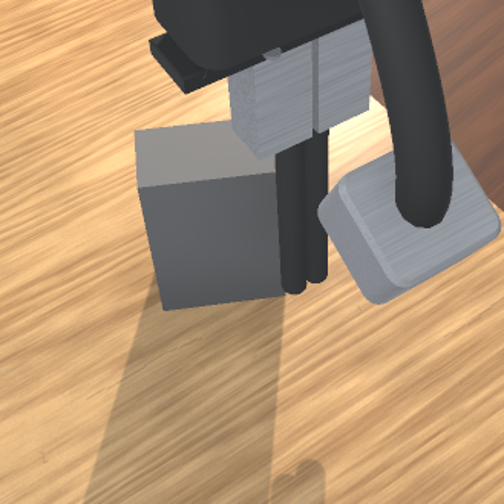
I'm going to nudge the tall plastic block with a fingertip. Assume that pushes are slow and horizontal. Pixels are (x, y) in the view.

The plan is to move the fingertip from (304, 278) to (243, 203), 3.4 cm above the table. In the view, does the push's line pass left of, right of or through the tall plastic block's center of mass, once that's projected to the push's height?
Right of it

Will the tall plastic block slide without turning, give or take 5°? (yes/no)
no
